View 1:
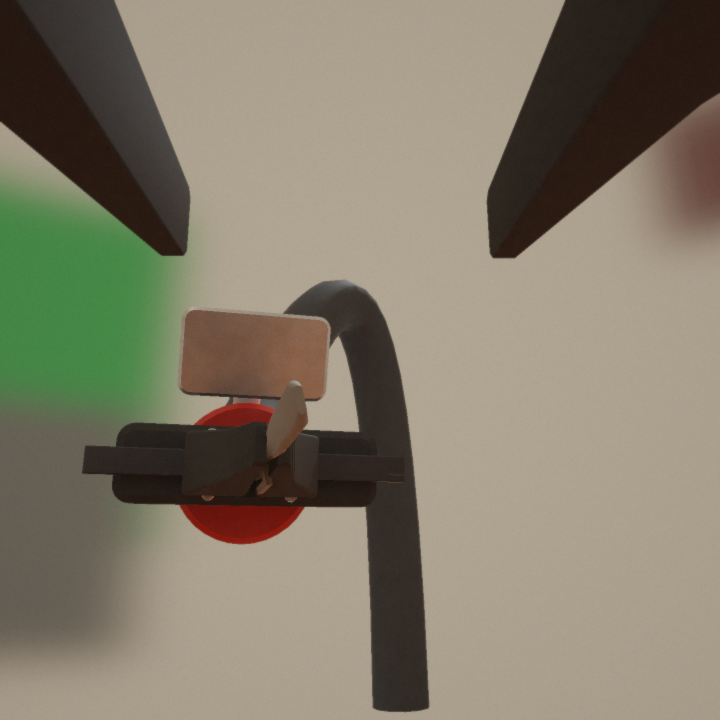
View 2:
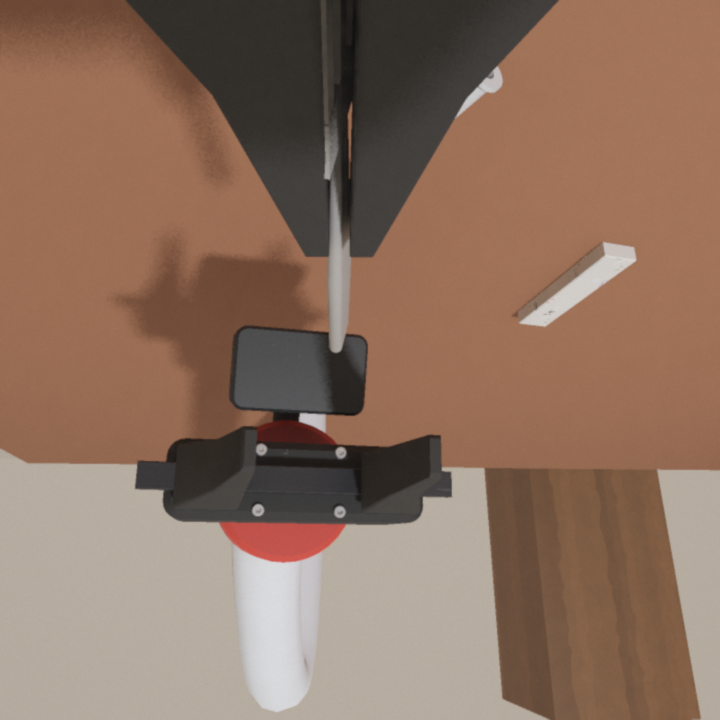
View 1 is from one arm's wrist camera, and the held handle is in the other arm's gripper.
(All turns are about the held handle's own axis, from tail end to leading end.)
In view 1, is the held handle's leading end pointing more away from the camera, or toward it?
toward
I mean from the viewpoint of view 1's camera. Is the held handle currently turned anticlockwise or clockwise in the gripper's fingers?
anticlockwise
